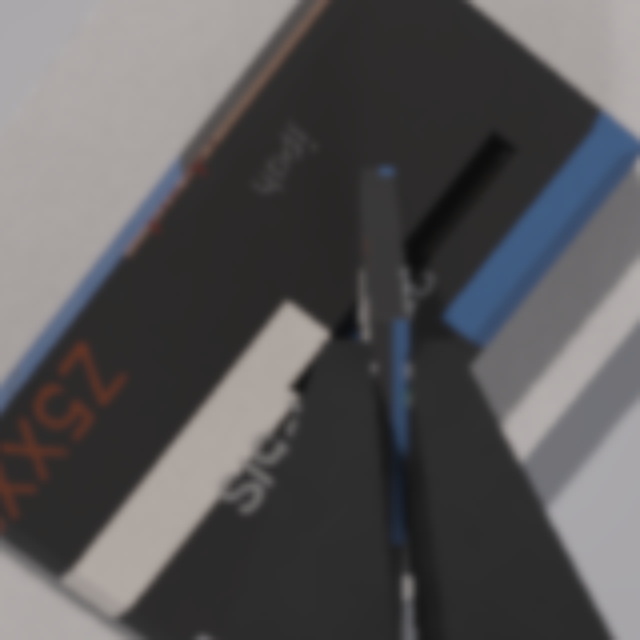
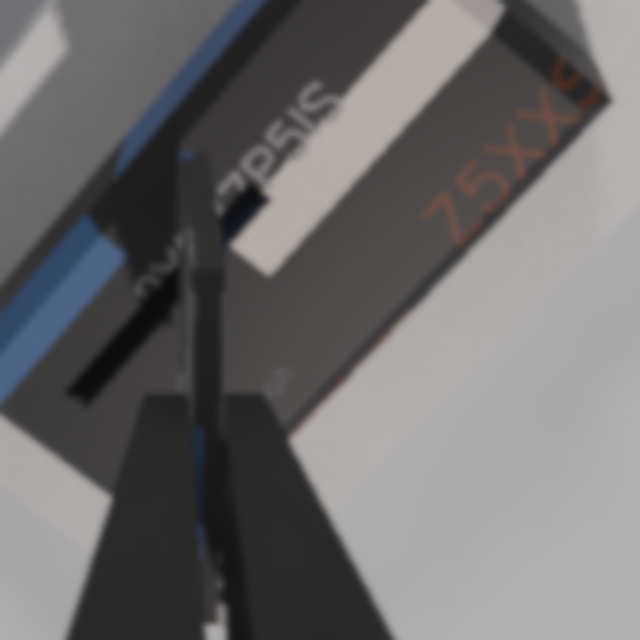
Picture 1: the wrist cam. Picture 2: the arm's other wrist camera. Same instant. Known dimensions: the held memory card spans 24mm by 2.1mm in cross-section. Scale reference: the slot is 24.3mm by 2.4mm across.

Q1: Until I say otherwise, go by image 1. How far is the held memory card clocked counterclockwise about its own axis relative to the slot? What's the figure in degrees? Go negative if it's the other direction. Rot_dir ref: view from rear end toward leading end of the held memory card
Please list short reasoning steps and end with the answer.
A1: Across its leading end, its midline runs from (360, 333) to (390, 333)
Matched to the slot, that would run from (364, 324) to (387, 342)
So it's rolled about 39° counterclockwise
So: 39
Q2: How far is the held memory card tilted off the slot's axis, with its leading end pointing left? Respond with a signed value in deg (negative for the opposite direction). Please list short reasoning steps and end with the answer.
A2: Leading end at (375, 333)
30 mm back along its center line: (388, 503)
If it were straight, that would be at (429, 451)
The difference has a component of 39.9 px left
At about 17.37 px/mm, that's 39.9 / 17.37 = 2.3 mm
Its rear end leans asin(2.3 / 30) = 4° that way, so its leading end points right
So: -4
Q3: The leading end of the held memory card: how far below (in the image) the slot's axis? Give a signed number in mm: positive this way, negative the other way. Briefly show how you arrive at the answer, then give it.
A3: Leading end at (375, 333), slot at (401, 270)
Gap along the axis ≈ 8.1 mm
Pushed straight in, it lands at (364, 309)
Its miss has a component of 38.1 px down in the image
Scale that way ≈ 13.34 px/mm
Offset = 38.1 / 13.34 = 2.9 mm
So: 2.9
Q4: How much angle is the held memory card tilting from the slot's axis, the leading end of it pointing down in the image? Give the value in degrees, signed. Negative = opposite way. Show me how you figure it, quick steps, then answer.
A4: Leading end at (375, 333)
30 mm back along its center line: (388, 503)
If it were straight, that would be at (429, 451)
The difference has a component of 52.5 px down in the image
At about 16.75 px/mm, that's 52.5 / 16.75 = 3.1 mm
Its rear end leans asin(3.1 / 30) = 6° that way, so its leading end points up in the image
So: -6
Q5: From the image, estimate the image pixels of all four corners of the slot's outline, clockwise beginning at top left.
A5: (493, 129), (519, 149), (311, 407), (286, 388)
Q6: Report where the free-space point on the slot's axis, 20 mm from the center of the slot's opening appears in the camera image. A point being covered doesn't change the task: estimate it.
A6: (436, 331)
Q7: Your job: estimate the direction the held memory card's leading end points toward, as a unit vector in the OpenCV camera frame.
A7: [0.00, -0.35, 0.94]
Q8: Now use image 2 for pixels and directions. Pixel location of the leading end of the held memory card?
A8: (193, 305)
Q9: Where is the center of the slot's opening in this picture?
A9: (165, 298)
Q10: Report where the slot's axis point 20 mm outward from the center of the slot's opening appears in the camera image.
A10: (147, 403)
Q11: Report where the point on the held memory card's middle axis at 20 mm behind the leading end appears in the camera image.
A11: (200, 390)
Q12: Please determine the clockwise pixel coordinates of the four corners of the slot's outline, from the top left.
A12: (249, 180), (272, 199), (86, 409), (63, 392)
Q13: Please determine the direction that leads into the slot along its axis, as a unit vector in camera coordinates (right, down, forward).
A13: [0.08, -0.45, 0.89]
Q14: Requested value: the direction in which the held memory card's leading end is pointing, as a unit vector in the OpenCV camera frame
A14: [0.00, -0.35, 0.94]
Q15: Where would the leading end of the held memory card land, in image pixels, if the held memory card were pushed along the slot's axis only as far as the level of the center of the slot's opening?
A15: (198, 266)
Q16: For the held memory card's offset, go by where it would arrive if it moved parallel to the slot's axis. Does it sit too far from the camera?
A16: No.
